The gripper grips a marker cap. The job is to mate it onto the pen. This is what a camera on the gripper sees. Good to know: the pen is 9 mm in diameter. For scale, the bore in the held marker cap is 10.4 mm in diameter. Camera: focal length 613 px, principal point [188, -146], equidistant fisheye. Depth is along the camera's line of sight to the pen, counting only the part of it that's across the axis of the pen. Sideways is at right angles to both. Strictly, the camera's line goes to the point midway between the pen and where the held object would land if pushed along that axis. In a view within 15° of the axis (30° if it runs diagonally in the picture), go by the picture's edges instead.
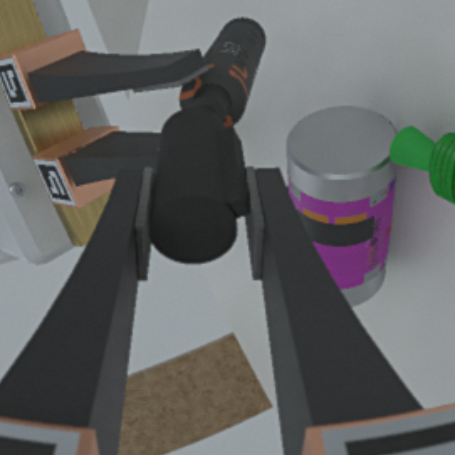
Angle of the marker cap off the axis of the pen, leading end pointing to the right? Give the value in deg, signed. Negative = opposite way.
-11
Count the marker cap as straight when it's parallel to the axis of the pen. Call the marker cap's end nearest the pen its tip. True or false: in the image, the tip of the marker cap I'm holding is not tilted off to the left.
False
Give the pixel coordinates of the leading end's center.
[194, 136]
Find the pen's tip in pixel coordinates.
[201, 123]
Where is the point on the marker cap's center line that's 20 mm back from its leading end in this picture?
[193, 188]
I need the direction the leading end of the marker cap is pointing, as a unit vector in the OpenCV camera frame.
[0.01, 0.00, 1.00]
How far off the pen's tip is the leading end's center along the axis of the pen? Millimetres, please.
8.3 mm
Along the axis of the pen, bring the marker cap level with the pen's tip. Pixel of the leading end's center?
[201, 123]
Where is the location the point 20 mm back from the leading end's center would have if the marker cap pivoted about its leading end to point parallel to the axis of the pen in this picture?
[172, 178]
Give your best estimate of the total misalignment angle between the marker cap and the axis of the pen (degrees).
11
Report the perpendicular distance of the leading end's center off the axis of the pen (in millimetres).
0.0
